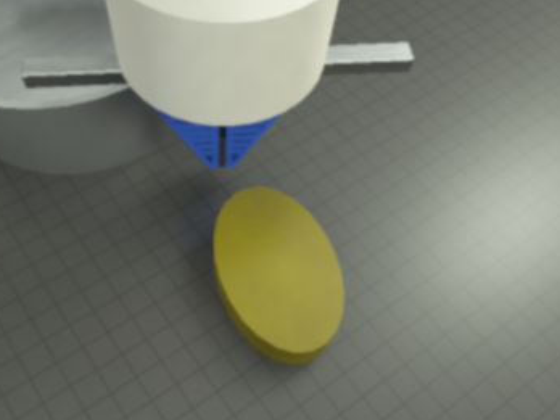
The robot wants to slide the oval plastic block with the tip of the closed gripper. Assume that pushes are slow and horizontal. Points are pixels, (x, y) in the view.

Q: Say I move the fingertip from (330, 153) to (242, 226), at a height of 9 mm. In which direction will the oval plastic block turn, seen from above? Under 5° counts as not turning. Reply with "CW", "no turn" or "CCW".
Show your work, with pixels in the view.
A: In the view, it goes mostly left.
The center of mass is at (275, 271).
The push's line passes above the center of mass.
Pushing left, above the center of mass, turns it counterclockwise.
Answer: CCW
